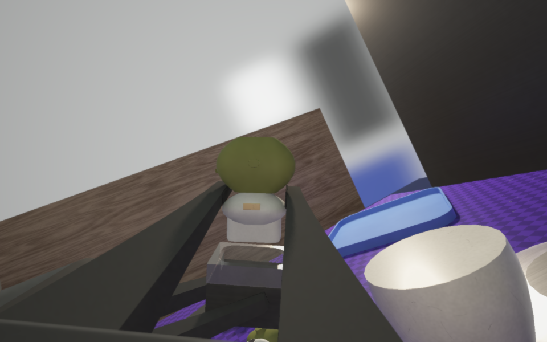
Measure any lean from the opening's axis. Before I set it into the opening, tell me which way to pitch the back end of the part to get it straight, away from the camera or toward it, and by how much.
Toward the camera by 8°

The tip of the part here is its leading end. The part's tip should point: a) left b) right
a

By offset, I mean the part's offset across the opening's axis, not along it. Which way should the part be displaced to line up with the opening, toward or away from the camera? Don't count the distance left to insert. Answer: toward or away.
toward

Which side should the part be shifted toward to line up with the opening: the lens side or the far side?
the lens side
